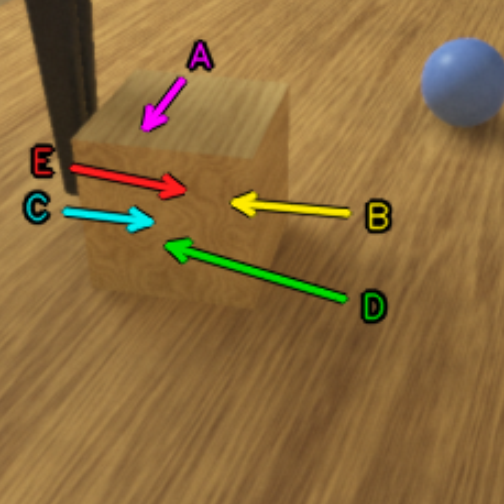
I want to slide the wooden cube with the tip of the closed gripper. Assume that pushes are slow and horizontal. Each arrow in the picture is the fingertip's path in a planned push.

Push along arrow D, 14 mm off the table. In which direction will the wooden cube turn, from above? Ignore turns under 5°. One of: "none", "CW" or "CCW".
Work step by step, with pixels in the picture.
The push goes from [343, 298] to [169, 245].
In the picture, it goes mostly left.
The center of mass is at [192, 183]. Projected to the push's height, it's at [194, 216].
The push's line passes below the center of mass.
Pushing left, below the center of mass, turns it clockwise.
Answer: CW
